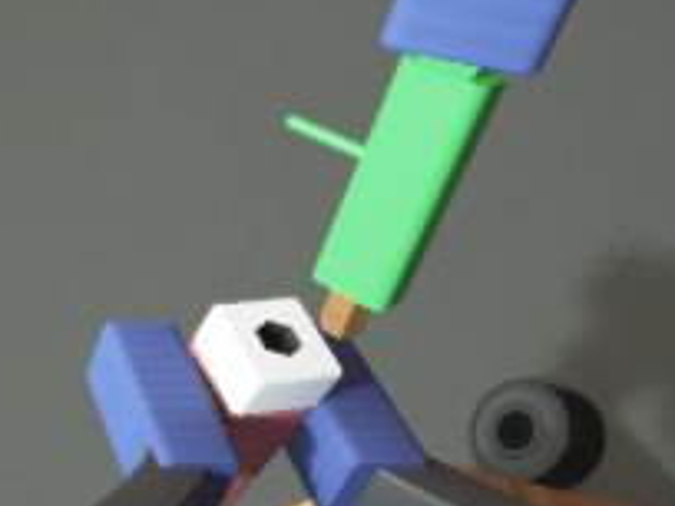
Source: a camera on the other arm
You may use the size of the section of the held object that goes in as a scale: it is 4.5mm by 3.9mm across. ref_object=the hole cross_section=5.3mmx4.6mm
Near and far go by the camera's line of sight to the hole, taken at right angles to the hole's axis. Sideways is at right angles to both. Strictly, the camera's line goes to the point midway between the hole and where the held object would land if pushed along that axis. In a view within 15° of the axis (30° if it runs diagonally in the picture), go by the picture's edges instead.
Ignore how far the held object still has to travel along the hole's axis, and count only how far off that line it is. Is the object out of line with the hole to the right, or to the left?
right
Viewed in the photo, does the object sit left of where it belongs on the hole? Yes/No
No
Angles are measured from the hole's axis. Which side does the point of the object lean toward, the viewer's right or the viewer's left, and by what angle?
The viewer's right, 10.7°
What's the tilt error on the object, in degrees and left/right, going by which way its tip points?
10.7° right
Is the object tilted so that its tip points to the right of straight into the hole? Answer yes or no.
yes
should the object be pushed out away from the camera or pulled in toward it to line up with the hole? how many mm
pushed out away from the camera, 3.6 mm
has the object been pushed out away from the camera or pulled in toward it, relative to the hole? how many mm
pulled in toward the camera, 3.6 mm
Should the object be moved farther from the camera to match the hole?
Yes
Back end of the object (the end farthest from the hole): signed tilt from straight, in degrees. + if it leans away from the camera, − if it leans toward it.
7.5°
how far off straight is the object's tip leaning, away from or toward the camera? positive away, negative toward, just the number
-7.5°
